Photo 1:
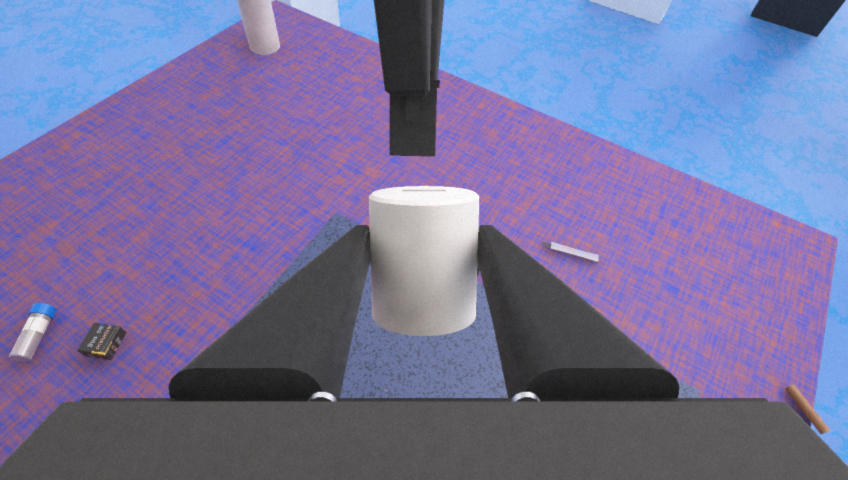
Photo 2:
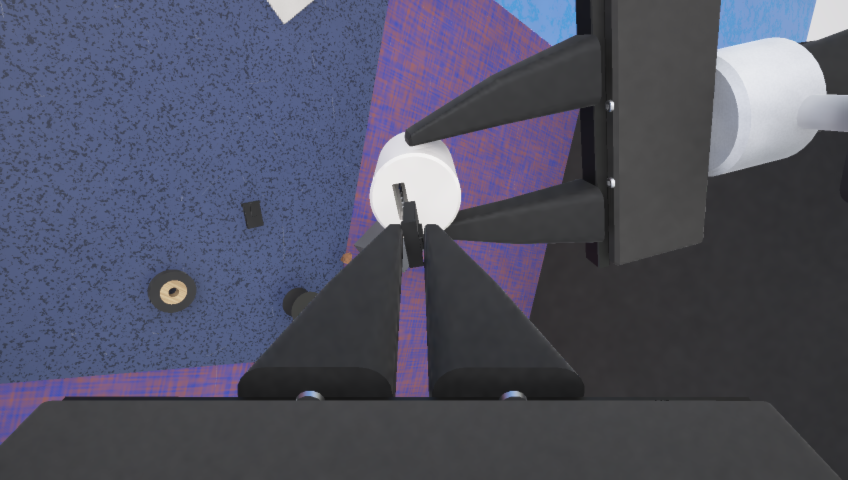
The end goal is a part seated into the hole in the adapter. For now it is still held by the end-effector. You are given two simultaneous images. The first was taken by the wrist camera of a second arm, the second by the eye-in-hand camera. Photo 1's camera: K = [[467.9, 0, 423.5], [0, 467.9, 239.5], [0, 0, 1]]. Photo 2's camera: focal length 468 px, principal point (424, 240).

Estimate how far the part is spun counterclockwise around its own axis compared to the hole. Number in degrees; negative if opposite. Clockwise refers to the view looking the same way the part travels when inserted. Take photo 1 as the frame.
-1
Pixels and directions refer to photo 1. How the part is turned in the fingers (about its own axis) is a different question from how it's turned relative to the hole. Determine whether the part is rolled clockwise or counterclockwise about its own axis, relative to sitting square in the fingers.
counterclockwise
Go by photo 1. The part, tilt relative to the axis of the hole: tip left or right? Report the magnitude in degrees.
left, 1 degree
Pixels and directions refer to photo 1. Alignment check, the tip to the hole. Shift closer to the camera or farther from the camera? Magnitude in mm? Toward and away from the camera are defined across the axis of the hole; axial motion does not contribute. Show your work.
Photo 1: tip at (412, 155), hole at (423, 190)
Photo 2: tip at (412, 219), hole at (401, 201)
Let g be the gap along the axis, d the offset away from photo 1's camera, and s the offset to the right in photo 1
s ≈ -3.7 mm
In photo 1 it looks 11.5 mm out along the axis: 0.99 g + 0.14 d = 11.5
In photo 2 it looks 4.6 mm across the axis (right is positive): -0.96 d - 0.28 s = 4.6
Solving: g = 12.1 mm, d = -3.7 mm
So: farther, 3.7 mm
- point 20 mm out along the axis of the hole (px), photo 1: (423, 130)
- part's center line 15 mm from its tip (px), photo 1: (413, 108)
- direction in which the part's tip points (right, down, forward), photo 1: [-0.02, 0.97, 0.25]
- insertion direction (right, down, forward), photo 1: [0.00, 0.97, 0.24]
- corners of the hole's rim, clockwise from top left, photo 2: (391, 184), (404, 182), (411, 218), (399, 220)
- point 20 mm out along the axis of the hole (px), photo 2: (400, 220)
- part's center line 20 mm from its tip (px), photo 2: (412, 240)
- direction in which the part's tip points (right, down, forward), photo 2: [-0.02, -0.40, 0.92]
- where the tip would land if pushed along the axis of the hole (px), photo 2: (412, 208)
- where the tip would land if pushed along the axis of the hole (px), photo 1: (412, 192)
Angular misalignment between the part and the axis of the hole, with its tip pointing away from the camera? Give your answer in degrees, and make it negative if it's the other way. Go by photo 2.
1
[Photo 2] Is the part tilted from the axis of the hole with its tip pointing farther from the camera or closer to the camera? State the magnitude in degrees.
farther, 1 degree
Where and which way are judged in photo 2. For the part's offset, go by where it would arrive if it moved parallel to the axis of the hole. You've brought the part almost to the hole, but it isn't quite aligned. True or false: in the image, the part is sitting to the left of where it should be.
False
